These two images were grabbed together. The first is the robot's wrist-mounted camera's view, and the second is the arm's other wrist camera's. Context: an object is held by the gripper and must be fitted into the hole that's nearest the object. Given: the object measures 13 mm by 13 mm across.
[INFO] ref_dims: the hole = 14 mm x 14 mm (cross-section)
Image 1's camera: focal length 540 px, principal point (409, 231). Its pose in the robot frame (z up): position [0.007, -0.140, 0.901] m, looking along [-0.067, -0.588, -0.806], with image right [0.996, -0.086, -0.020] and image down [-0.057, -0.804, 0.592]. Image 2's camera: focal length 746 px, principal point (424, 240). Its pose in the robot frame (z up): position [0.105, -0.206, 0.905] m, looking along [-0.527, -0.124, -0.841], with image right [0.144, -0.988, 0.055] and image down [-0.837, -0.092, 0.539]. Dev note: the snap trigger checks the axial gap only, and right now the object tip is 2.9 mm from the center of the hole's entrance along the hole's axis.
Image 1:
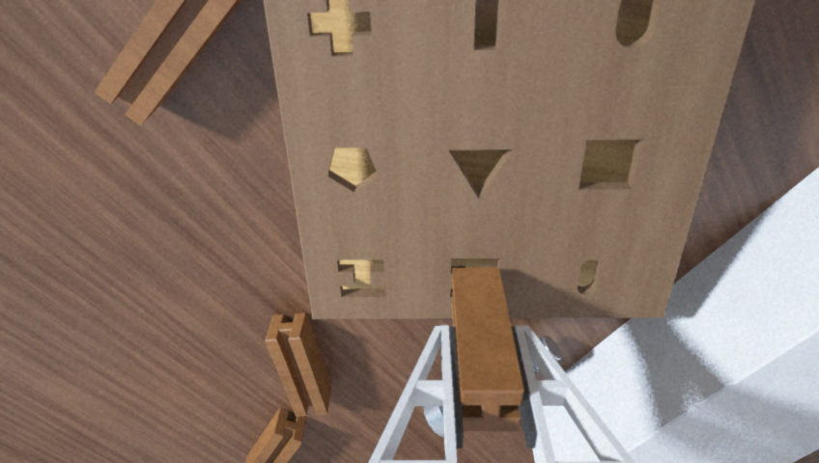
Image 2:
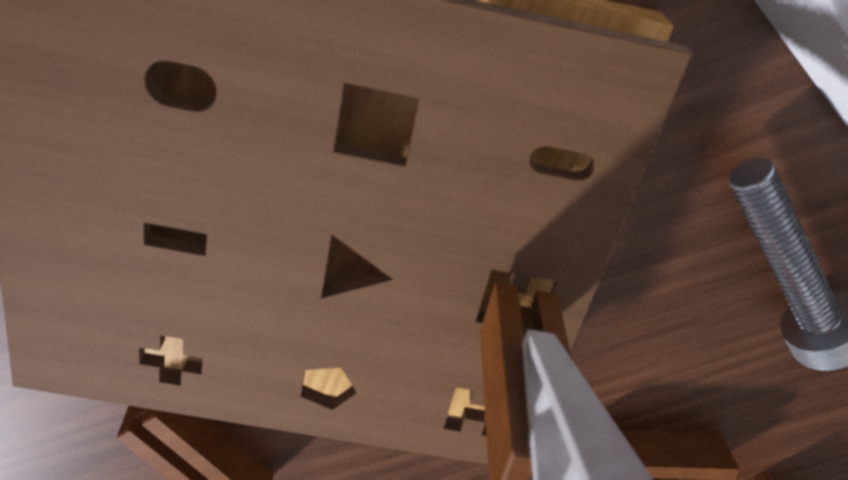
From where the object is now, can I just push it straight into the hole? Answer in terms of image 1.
Yes. It's lined up and straight, so push it straight in.
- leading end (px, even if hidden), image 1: (474, 285)
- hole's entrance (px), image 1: (474, 278)
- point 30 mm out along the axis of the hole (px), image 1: (484, 351)
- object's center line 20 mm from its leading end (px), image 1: (480, 332)
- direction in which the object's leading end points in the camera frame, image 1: [0.02, -0.52, 0.85]
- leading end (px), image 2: (517, 311)
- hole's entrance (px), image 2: (515, 302)
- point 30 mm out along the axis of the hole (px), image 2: (529, 403)
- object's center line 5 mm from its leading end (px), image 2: (520, 326)
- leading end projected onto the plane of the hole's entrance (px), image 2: (516, 303)
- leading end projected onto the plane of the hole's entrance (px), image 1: (473, 279)
